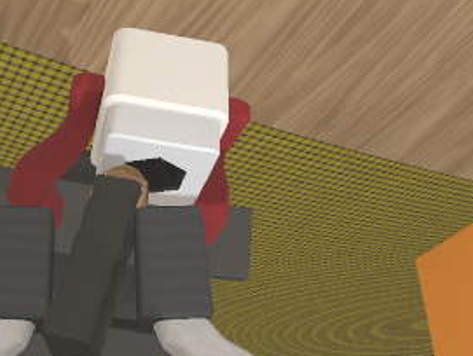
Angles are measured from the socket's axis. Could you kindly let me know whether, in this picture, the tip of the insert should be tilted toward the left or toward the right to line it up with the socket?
The tip should be tilted toward the left.
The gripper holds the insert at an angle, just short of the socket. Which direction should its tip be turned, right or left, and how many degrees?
Left, 8 degrees
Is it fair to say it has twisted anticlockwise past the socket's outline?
Yes
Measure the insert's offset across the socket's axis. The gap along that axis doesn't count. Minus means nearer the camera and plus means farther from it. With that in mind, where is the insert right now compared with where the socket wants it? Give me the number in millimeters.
-1 mm
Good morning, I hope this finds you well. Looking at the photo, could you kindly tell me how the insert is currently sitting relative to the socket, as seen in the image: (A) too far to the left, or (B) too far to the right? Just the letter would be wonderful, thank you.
A
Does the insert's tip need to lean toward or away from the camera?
It needs to lean toward the camera.
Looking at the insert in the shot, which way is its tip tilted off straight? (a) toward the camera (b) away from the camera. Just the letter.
b
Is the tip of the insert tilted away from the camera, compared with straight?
Yes
